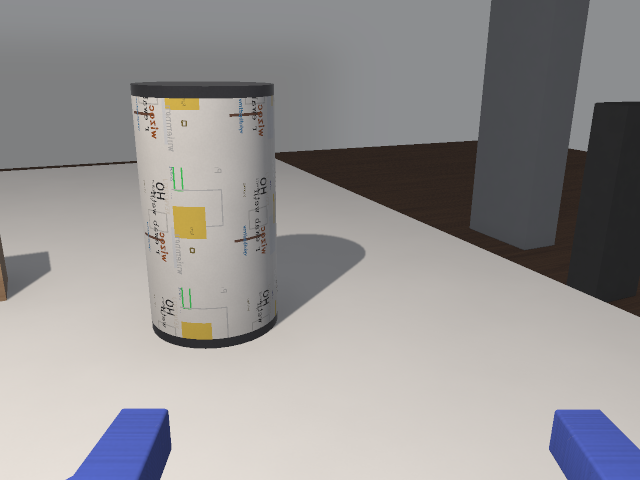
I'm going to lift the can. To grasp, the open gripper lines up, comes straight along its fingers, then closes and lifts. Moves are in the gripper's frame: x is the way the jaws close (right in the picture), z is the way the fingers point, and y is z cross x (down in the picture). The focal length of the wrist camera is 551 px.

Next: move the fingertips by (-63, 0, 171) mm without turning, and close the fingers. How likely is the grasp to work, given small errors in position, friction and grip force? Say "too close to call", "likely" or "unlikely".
likely

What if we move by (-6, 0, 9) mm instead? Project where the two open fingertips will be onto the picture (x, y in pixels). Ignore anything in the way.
(150, 404) and (505, 405)

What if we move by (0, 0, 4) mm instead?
(174, 418) and (544, 418)
